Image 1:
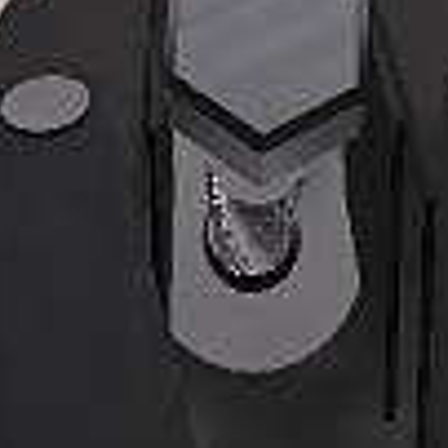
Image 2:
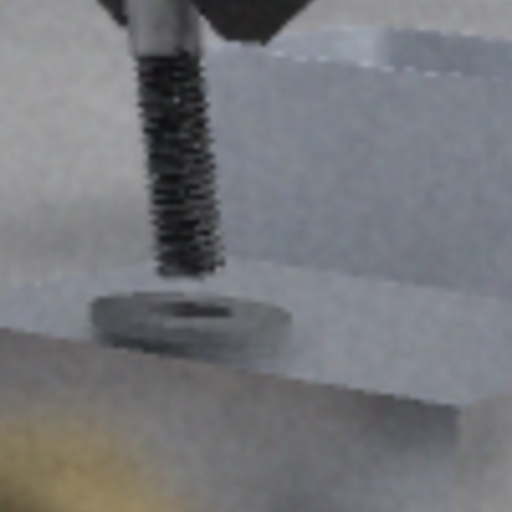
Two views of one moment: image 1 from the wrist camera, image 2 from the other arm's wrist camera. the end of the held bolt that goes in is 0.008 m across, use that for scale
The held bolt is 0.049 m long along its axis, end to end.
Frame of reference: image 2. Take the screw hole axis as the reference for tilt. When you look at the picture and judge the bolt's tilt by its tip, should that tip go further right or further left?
The tip should go further left.
